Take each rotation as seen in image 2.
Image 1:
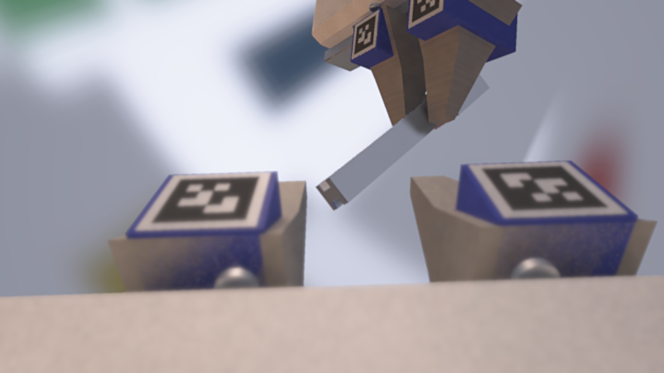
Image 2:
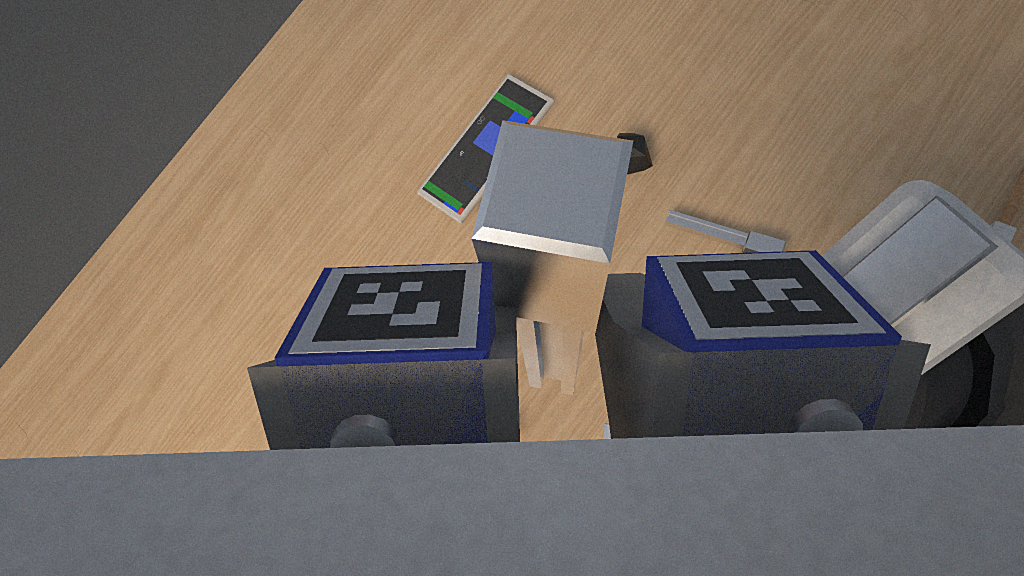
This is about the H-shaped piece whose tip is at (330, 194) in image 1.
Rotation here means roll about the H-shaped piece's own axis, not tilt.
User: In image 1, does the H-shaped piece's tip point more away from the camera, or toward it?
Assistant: Toward
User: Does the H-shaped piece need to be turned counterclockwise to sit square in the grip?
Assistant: Yes
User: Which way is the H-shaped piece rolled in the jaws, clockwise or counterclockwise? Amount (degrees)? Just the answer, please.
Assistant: Clockwise, 14 deg
